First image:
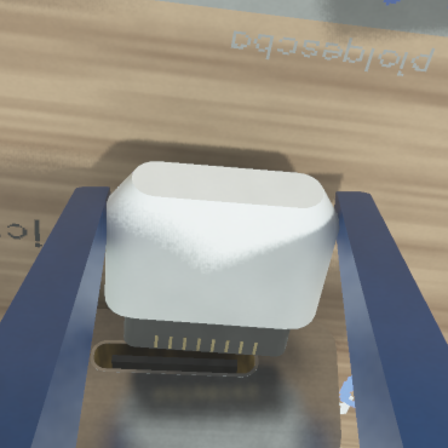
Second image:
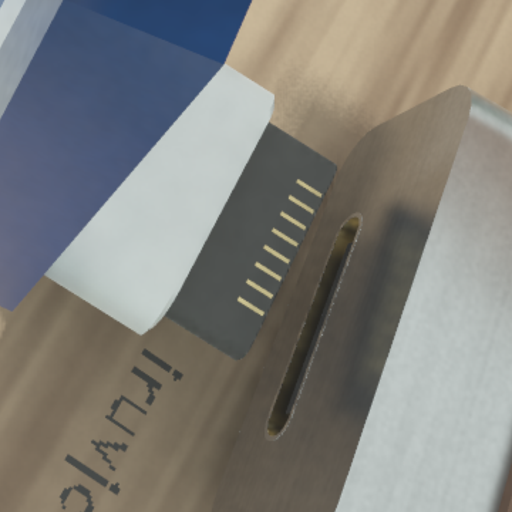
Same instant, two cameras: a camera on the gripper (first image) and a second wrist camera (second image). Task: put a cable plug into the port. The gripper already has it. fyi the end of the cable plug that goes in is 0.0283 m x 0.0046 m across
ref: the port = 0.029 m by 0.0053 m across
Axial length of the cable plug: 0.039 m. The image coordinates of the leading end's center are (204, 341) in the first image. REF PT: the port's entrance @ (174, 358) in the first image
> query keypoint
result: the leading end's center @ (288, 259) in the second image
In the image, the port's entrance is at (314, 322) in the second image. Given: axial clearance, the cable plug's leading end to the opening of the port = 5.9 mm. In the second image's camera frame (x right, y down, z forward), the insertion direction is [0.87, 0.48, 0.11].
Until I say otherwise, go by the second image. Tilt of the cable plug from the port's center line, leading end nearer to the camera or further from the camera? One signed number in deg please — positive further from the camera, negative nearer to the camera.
-5
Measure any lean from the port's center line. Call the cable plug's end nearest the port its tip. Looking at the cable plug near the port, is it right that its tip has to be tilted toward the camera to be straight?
No
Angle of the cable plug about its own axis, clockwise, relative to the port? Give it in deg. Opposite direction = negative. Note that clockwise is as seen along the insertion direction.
-1
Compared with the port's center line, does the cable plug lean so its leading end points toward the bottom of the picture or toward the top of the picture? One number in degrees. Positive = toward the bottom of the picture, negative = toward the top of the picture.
4
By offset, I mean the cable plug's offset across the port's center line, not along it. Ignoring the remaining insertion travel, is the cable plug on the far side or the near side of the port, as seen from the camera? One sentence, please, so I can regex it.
It is on the far side.
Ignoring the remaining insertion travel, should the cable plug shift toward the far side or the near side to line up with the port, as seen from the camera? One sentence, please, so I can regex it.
It should shift toward the near side.
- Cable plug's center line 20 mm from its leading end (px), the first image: (215, 268)
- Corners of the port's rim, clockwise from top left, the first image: (96, 342), (254, 348), (254, 374), (92, 368)
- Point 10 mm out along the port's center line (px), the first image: (172, 327)
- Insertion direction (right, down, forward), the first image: [-0.01, 0.68, 0.74]
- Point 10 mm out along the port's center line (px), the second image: (243, 283)
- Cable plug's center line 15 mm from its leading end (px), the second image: (184, 194)
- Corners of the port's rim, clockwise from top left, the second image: (342, 222), (363, 214), (282, 435), (263, 435)
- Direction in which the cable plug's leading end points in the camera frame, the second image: [0.85, 0.53, 0.02]
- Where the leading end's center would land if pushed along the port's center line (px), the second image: (329, 281)
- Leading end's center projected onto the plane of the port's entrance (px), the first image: (204, 359)
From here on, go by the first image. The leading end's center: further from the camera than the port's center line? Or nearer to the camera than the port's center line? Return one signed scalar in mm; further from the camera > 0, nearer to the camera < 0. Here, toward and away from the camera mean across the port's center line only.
-0.4
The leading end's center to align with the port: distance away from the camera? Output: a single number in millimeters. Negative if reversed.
0.4
